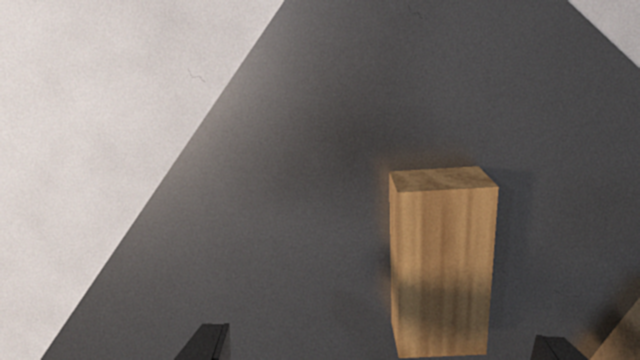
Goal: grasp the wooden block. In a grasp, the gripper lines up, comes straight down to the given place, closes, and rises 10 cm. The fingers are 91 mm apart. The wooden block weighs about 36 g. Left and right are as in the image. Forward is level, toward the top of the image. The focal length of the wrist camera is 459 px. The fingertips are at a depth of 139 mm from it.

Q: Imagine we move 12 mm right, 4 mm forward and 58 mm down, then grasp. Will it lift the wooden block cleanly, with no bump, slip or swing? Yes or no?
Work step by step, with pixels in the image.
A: Open fingertips: (285, 238) and (503, 246)
Their height above the table: 4 mm
Way in: clear.
The fingers overlap it by 19 mm from their tips.
Width at the pads: 36 mm
Once gripped, the pads press on it about 5° from head-on.
Weight: about 36 g
Center of mass: (438, 263), 5 mm horizontally from the middle of where it's gripped
The pads can hold that.
Answer: Yes
